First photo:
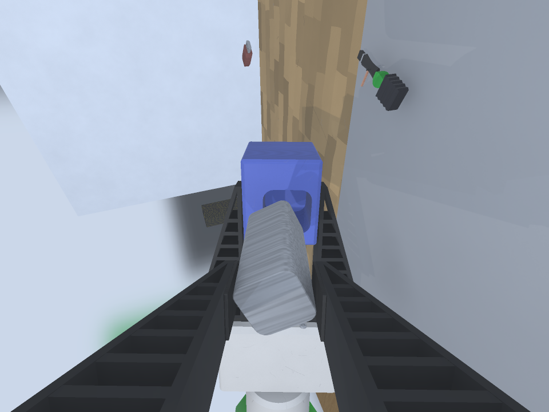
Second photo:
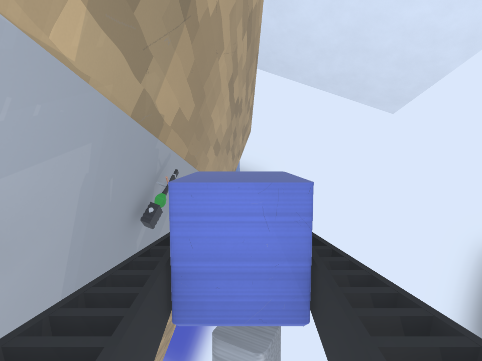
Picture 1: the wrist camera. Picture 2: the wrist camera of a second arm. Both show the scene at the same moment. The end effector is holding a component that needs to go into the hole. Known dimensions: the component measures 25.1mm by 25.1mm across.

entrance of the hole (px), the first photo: (287, 212)
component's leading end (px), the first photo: (275, 225)
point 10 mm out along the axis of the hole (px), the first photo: (287, 220)
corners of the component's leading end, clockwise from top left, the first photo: (245, 215), (286, 197), (305, 234), (266, 250)
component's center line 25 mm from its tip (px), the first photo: (275, 249)
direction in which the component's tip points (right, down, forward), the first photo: [0.01, -0.41, 0.91]
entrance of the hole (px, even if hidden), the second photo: (232, 291)
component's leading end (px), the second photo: (247, 327)
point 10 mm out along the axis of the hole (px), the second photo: (232, 313)
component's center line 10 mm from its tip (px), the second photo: (247, 348)
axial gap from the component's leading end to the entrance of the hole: 16.4 mm
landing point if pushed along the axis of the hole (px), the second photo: (247, 291)
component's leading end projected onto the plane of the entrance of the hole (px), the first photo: (276, 212)
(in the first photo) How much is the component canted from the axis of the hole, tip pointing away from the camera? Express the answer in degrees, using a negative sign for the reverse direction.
0.0
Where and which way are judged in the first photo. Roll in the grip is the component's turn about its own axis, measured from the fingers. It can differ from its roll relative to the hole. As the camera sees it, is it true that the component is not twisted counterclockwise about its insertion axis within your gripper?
No
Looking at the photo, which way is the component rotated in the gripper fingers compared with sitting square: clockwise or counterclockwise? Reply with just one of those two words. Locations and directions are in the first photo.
counterclockwise
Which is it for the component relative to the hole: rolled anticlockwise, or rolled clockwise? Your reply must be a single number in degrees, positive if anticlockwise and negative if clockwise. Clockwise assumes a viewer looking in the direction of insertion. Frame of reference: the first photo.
26.9
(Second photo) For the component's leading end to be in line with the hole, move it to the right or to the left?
left
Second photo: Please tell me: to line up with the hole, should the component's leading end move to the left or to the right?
left
